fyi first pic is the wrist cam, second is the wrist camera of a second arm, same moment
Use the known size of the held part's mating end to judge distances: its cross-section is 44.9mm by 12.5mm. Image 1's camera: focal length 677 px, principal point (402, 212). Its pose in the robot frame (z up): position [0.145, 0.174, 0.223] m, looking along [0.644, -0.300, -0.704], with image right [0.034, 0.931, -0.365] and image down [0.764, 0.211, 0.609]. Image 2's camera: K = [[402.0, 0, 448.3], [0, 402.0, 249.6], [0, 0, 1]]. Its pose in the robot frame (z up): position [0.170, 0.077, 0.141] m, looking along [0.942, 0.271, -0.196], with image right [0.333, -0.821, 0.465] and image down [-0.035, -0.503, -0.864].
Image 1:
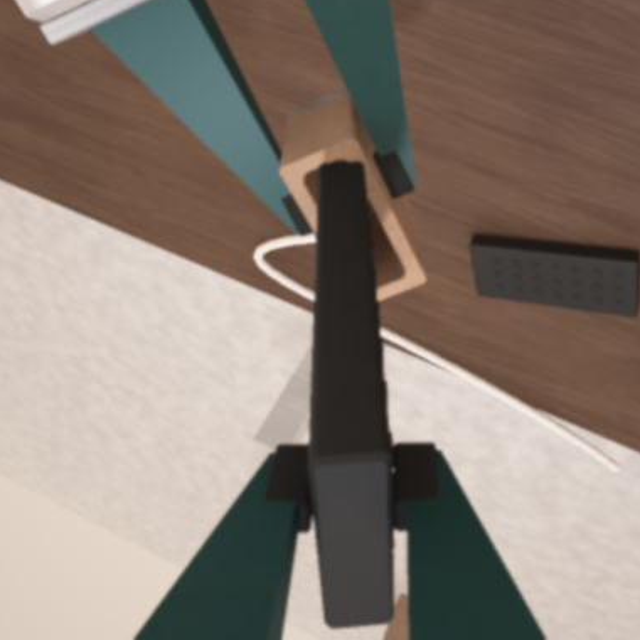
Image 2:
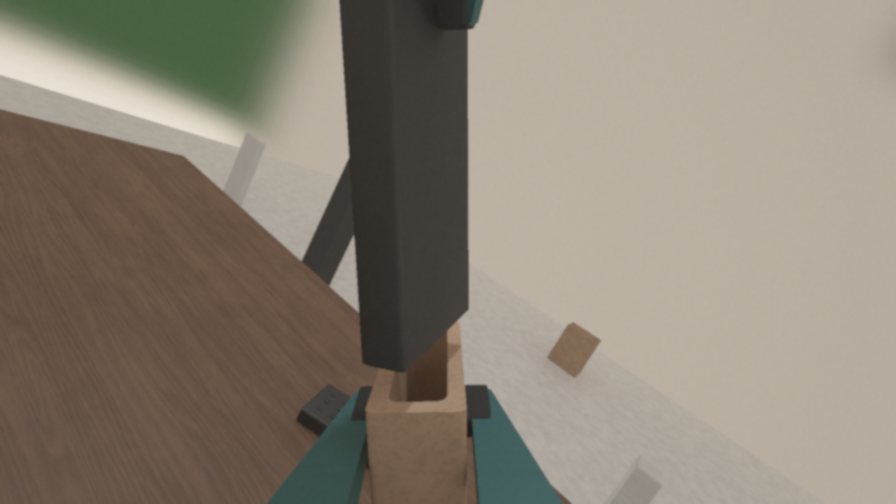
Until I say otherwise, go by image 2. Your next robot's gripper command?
Turn the held part 23 deg counterclockwise, as seen from its rear end. Move the held part 7.3 mm away from the camera. Then push it straight in.

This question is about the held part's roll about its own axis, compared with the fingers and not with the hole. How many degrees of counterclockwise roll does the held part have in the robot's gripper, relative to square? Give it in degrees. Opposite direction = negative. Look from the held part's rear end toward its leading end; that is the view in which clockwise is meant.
0
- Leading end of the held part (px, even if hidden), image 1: (344, 230)
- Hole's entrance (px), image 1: (357, 228)
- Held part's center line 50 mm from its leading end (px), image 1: (348, 346)
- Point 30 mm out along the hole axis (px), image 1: (360, 287)
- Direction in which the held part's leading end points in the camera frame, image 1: [-0.09, -0.50, 0.86]
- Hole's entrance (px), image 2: (422, 356)
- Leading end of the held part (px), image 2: (423, 334)
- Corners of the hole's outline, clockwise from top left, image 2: (405, 326), (446, 326), (447, 400), (386, 401)
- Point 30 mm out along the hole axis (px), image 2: (419, 262)
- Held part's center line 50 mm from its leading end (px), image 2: (418, 153)
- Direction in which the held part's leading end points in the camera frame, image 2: [0.01, 0.98, 0.21]
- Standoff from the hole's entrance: 10.6 mm
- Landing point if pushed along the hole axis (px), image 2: (424, 368)
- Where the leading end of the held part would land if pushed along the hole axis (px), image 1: (344, 211)

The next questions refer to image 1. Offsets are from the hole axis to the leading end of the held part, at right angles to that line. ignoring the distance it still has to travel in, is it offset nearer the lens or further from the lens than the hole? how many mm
nearer the lens, 6.3 mm

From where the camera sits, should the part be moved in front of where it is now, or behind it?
behind

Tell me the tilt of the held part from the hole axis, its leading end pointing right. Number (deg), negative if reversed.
0
